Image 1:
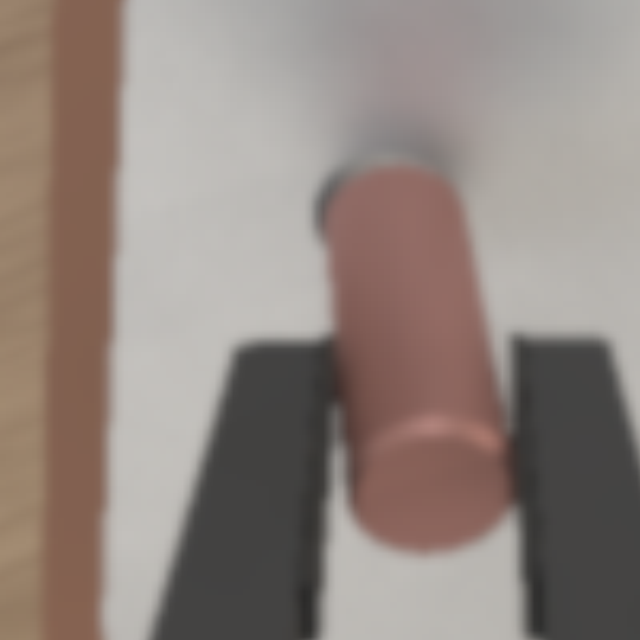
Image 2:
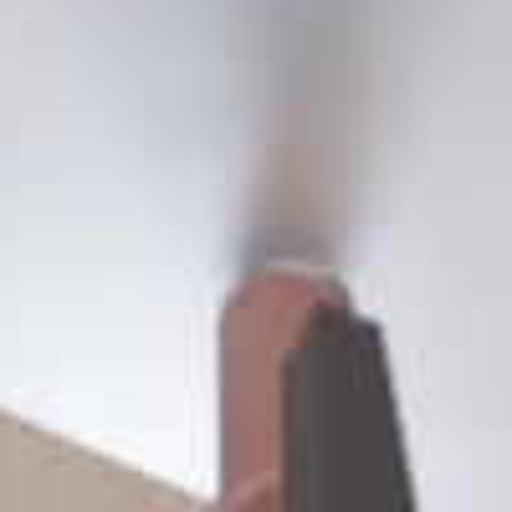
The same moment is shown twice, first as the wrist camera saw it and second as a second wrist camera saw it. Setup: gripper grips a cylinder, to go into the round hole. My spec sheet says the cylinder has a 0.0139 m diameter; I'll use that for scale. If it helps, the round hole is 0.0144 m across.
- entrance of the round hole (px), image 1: (385, 216)
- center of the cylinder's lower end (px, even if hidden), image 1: (395, 221)
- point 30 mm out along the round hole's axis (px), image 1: (377, 405)
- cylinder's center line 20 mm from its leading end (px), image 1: (412, 344)
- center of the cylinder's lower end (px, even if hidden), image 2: (280, 322)
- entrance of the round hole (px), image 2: (290, 317)
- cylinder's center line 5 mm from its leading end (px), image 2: (281, 345)
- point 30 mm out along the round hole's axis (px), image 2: (291, 489)
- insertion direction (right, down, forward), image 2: [-0.01, -0.44, 0.90]
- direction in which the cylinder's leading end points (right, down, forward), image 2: [-0.05, -0.36, 0.93]
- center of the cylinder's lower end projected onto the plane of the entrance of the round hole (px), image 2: (280, 305)
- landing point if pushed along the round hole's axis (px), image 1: (395, 201)
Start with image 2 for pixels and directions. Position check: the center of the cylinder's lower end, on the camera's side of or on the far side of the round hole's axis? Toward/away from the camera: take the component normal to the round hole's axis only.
camera's side
